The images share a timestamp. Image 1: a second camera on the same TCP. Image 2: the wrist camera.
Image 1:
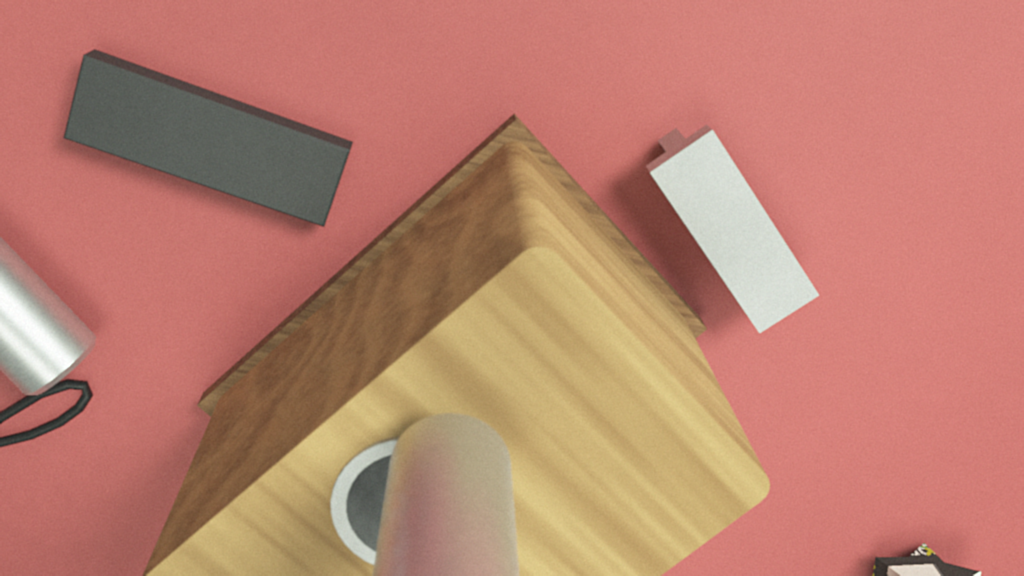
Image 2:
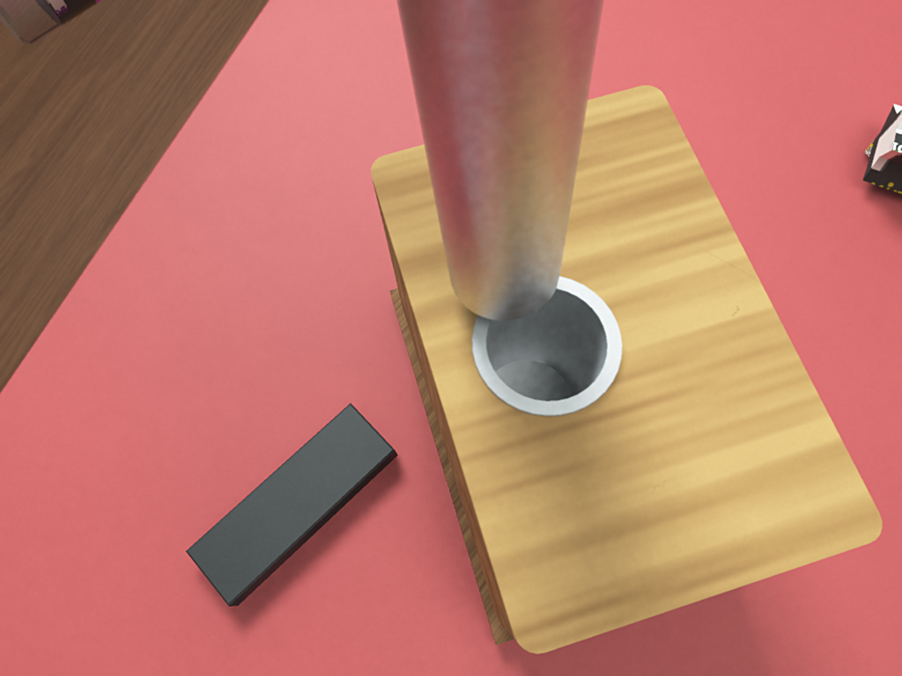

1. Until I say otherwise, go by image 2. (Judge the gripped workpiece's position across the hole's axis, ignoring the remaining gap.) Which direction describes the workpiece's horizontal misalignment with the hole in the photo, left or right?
Left
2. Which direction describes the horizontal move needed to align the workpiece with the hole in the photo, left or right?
Right
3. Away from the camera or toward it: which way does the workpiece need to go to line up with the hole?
toward
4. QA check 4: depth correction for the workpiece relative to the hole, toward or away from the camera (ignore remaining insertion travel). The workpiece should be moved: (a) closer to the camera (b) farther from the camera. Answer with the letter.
a
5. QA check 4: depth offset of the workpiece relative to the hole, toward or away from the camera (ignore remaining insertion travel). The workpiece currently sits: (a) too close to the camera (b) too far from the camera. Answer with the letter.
b
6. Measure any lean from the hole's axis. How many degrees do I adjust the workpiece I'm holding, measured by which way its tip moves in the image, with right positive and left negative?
-3°
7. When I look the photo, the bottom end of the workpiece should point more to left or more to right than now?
left
